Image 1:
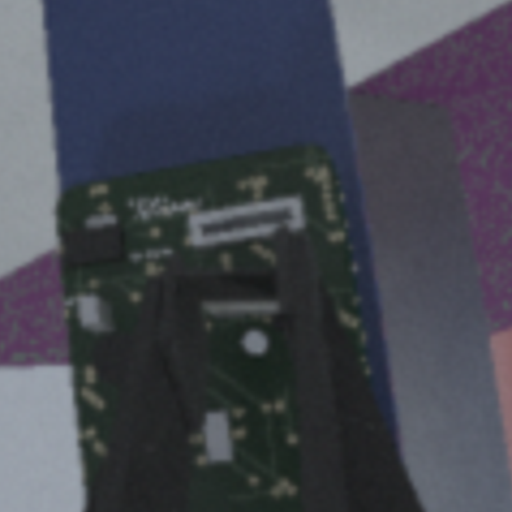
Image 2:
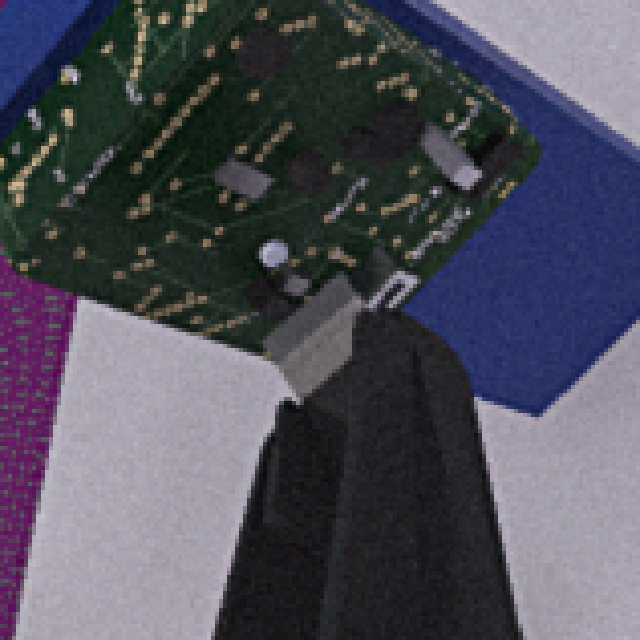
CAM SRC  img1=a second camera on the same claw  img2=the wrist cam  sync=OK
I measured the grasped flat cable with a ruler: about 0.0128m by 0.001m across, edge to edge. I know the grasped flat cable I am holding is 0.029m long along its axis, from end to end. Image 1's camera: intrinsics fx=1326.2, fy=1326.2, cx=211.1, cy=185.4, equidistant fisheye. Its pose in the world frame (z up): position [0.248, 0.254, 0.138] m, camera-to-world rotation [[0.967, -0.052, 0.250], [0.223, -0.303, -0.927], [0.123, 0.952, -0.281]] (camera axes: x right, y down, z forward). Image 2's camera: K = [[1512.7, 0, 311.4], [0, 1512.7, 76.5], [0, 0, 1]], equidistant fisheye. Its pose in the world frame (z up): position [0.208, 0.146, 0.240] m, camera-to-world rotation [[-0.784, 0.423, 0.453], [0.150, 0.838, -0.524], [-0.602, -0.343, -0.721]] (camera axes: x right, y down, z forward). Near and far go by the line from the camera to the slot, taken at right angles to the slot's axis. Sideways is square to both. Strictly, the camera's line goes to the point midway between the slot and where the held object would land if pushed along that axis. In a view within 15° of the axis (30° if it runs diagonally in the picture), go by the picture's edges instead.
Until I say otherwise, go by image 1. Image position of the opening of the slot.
(245, 221)

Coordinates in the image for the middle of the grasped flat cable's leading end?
(259, 311)

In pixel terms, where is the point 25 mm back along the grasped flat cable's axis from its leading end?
(227, 278)

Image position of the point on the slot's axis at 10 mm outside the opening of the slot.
(233, 204)

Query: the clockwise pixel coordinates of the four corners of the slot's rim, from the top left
(200, 223), (290, 208), (292, 219), (201, 234)

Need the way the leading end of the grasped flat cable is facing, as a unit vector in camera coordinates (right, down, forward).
[0.19, 0.26, 0.95]

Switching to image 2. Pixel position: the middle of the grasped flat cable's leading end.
(303, 308)

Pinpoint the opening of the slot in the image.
(365, 320)

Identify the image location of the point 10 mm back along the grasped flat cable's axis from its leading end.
(343, 367)

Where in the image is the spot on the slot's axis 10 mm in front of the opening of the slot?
(404, 376)

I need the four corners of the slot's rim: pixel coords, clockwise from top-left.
(397, 282), (404, 285), (334, 358), (326, 355)

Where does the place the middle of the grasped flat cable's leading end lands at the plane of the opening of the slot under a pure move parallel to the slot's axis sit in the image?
(296, 297)

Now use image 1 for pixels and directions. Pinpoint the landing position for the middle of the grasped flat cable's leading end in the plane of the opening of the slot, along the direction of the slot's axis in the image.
(261, 313)

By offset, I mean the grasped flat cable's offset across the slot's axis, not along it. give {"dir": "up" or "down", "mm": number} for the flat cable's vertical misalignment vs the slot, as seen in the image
{"dir": "down", "mm": 13.6}

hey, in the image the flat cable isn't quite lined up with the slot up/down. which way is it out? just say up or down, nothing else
down

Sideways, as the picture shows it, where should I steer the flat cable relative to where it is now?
Further left

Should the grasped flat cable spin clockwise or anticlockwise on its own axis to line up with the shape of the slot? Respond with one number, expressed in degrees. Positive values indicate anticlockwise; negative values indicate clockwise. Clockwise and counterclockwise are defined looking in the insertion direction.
8

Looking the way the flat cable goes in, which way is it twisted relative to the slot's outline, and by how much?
Clockwise, 8°

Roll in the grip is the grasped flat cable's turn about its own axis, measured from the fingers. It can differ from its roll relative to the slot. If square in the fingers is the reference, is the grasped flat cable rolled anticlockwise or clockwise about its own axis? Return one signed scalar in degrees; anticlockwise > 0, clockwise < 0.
-14

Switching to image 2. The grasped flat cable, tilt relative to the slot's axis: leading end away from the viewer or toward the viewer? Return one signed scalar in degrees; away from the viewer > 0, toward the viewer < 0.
0

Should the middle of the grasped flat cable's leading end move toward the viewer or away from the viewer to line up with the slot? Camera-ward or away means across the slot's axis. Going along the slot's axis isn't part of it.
Away

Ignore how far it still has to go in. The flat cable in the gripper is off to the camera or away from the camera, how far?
To the camera, 12.7 mm.
